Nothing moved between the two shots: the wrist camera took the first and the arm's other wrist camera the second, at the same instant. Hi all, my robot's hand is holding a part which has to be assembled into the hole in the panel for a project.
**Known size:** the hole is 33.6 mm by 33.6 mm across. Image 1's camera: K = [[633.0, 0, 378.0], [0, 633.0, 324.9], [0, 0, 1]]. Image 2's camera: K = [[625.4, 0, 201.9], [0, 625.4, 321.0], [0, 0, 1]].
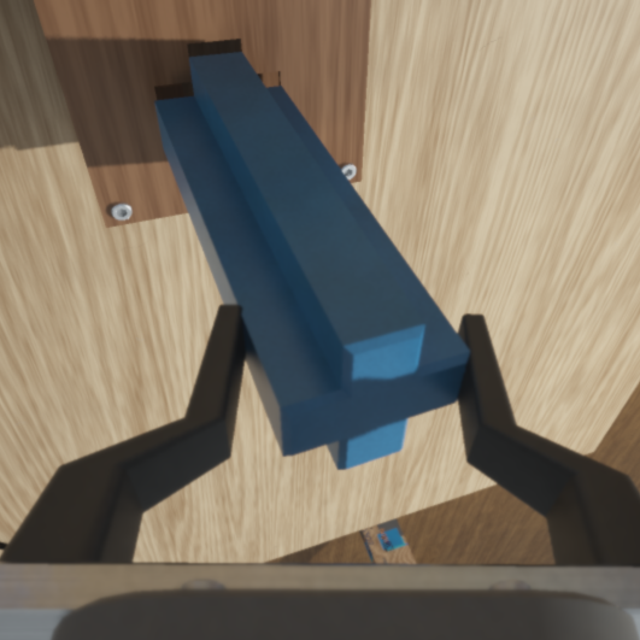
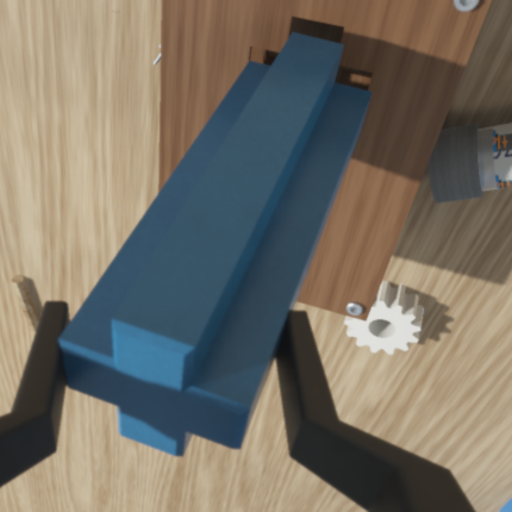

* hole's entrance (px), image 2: [305, 83]
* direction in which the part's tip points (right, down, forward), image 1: [-0.40, -0.67, 0.62]
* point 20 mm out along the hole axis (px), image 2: [288, 118]
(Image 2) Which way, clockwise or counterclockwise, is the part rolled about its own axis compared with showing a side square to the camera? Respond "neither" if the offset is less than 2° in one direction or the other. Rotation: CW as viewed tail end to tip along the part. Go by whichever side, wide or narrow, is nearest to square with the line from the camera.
counterclockwise
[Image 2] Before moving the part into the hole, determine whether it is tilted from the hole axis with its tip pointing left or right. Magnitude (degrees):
1° right
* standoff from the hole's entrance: 6.8 mm
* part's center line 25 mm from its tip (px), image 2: [280, 146]
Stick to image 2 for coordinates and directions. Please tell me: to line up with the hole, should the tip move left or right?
left
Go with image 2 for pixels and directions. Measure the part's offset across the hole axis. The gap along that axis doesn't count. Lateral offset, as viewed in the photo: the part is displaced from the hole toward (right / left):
Right
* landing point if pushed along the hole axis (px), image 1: [215, 102]
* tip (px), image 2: [305, 97]
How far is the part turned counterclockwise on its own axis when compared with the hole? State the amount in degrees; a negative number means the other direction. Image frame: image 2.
-1
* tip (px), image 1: [221, 114]
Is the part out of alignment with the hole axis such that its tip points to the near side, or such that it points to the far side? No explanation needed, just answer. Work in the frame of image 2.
near side
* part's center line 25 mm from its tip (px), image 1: [247, 162]
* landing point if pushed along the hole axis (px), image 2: [311, 85]
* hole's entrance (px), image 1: [221, 102]
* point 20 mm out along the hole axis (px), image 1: [239, 140]
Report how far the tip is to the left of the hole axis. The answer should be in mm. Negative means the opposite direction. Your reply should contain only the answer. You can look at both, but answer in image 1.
+1.5
